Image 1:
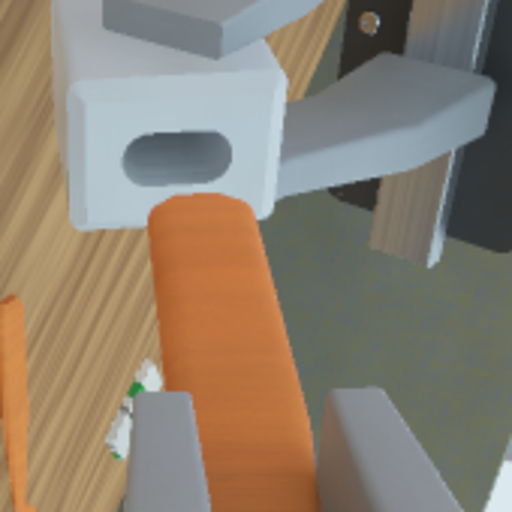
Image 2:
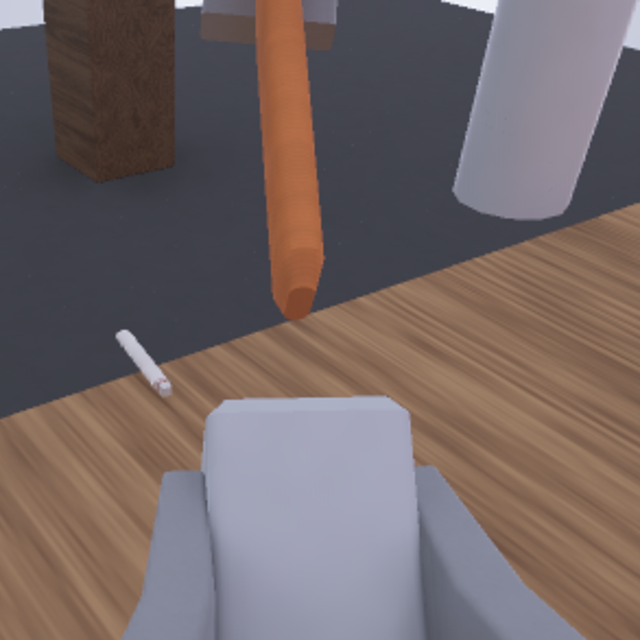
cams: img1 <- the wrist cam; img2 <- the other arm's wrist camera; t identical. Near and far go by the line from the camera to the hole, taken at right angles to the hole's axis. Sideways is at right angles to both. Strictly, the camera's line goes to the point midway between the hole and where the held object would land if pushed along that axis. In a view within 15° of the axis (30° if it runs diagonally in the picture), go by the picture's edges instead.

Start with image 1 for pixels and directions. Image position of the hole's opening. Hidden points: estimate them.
(177, 159)
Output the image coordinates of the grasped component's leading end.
(198, 205)
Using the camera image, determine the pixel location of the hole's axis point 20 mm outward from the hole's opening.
(200, 226)
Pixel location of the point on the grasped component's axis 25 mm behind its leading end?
(217, 311)
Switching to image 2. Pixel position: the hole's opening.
(291, 433)
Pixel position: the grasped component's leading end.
(299, 304)
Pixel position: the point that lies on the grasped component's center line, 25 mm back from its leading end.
(287, 148)
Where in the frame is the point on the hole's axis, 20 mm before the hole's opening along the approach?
(284, 290)
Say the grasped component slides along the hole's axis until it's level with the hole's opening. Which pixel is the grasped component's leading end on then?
(306, 433)
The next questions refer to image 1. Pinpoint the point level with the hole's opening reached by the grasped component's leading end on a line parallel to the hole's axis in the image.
(177, 146)
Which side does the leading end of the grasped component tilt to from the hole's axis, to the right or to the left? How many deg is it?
4 degrees right
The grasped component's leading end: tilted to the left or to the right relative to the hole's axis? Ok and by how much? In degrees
4 degrees right
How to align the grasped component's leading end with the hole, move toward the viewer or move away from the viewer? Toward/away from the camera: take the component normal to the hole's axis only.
Away
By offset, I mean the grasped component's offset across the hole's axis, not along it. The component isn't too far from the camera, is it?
No, it isn't.
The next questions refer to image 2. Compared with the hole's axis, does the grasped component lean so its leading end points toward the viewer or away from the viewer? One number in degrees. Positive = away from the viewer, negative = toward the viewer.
-4
